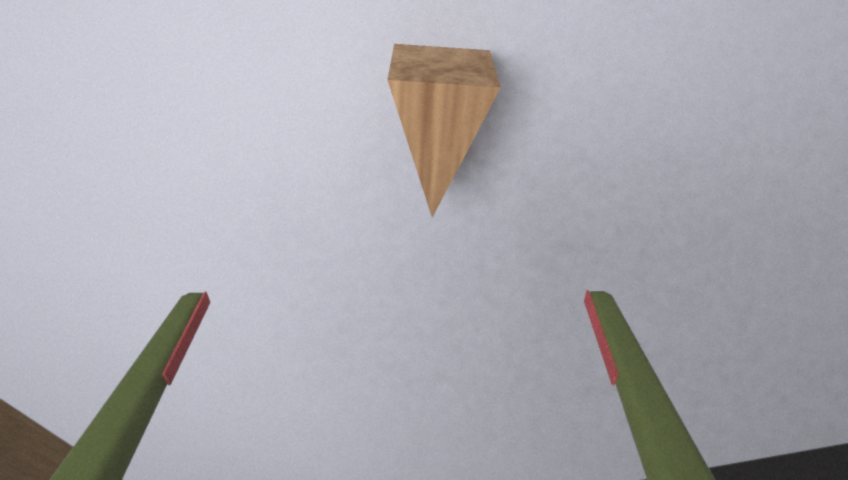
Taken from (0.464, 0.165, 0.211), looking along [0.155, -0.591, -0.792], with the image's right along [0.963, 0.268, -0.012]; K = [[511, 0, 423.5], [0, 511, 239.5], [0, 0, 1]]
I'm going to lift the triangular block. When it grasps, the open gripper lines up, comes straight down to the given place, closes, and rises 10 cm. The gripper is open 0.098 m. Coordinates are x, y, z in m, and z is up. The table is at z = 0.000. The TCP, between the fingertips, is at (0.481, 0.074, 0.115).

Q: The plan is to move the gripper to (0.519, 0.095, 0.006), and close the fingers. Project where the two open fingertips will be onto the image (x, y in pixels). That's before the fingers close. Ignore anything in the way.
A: (394, 98) and (630, 96)

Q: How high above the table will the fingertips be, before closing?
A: 0.006 m

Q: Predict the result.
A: It's held firmly, and lifts cleanly.
